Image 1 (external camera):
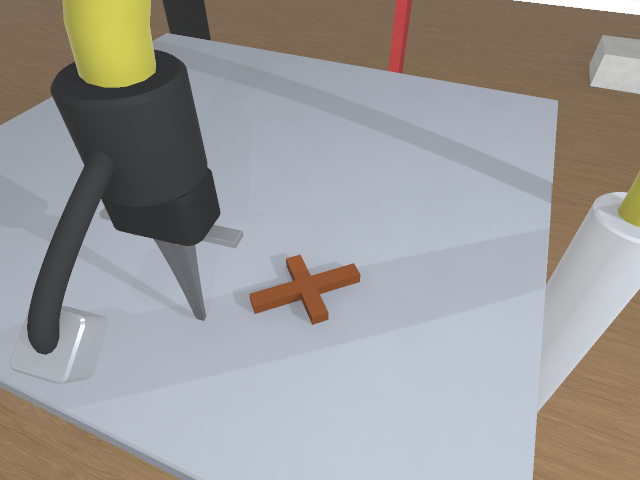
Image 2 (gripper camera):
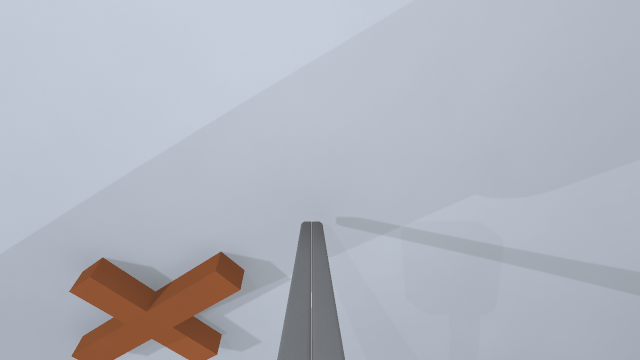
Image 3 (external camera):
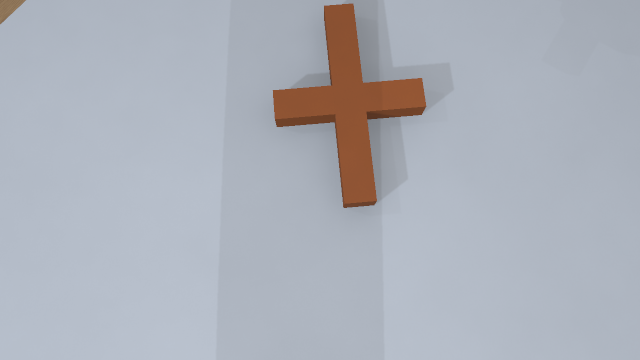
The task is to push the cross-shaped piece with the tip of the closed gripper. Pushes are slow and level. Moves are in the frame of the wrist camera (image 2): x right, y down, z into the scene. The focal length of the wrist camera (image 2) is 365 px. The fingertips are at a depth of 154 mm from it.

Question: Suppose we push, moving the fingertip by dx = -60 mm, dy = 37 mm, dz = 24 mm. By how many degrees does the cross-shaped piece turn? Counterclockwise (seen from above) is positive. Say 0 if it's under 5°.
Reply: 0

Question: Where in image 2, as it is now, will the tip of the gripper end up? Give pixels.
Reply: (190, 294)

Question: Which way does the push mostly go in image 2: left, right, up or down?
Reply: left

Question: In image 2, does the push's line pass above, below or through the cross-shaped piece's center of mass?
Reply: Through it

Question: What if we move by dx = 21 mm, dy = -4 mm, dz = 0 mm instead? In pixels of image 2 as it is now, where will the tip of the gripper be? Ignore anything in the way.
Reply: (360, 214)
